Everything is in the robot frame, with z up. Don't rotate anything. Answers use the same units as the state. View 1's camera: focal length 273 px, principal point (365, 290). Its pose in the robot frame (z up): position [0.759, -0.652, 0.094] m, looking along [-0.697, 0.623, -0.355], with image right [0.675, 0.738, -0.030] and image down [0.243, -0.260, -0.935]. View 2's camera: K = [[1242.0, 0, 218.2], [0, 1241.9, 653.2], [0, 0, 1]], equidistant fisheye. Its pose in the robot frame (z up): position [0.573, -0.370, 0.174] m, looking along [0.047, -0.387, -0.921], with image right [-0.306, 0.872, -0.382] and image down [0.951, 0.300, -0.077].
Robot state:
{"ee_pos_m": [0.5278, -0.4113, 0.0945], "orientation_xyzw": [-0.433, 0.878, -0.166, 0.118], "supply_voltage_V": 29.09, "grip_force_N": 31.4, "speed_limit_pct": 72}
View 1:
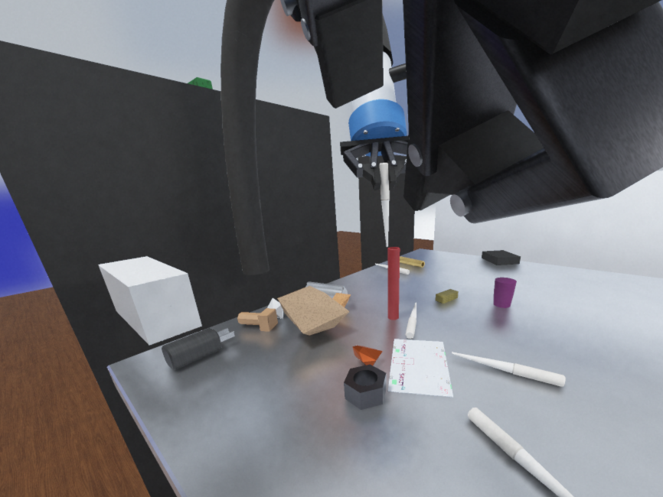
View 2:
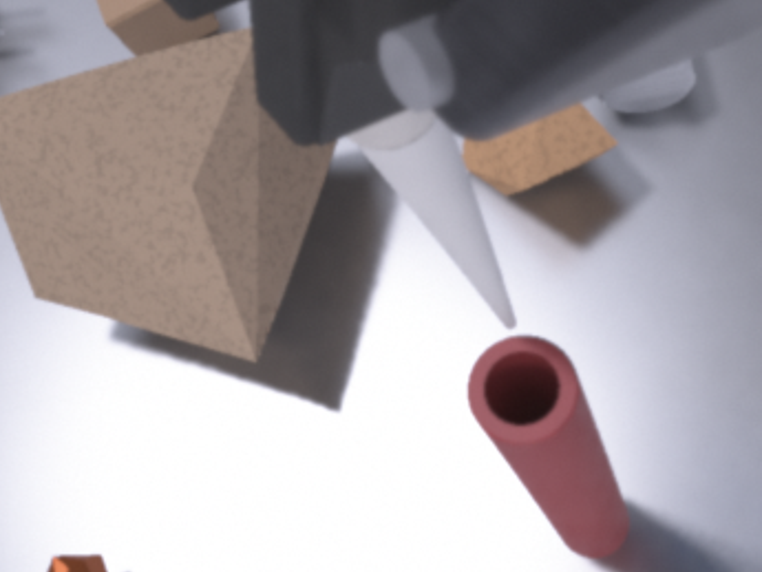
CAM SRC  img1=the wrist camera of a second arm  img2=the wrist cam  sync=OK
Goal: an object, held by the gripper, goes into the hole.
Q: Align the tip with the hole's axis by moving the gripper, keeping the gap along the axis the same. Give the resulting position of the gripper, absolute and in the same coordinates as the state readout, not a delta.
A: [0.5355, -0.4078, 0.0945]
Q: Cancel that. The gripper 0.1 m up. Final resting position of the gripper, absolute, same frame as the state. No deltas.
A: [0.5278, -0.4113, 0.1945]
